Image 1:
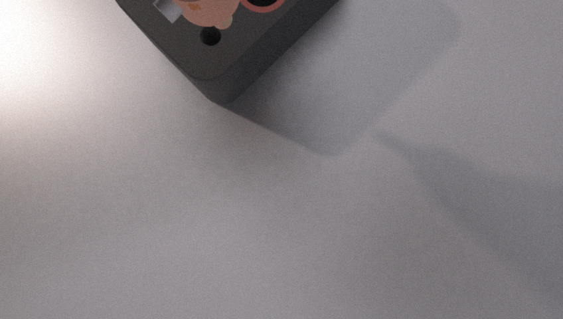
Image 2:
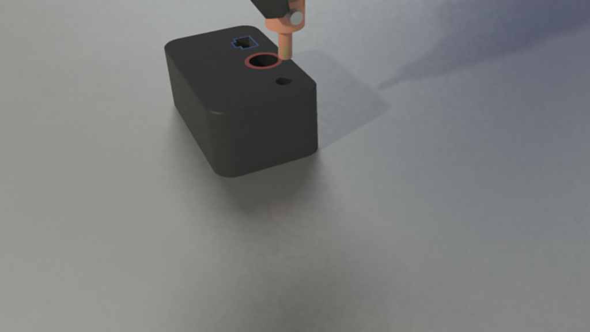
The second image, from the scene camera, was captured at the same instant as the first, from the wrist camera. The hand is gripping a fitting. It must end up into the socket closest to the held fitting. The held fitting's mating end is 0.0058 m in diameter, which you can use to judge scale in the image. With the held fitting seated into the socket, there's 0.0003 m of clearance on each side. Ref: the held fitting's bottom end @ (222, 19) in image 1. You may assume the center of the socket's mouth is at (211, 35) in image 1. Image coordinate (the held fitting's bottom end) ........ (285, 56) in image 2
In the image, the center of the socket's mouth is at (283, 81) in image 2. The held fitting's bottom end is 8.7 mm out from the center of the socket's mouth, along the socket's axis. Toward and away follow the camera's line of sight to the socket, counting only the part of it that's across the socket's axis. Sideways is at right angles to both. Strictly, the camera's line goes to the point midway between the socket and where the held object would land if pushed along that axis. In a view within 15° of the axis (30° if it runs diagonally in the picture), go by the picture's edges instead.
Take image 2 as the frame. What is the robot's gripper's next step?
Tilt the fitting's back end 2.3 deg left and 5.2 deg to the far side, pivoting on its leading end. Shift the fitting 1.4 mm left and 4.9 mm to the near side. Then push it straight in.
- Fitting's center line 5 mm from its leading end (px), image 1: (218, 11)
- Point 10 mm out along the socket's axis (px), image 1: (203, 19)
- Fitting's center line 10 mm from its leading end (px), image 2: (285, 34)
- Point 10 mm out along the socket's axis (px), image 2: (282, 58)
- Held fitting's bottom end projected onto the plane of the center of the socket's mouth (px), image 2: (286, 75)
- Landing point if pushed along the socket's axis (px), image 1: (227, 33)
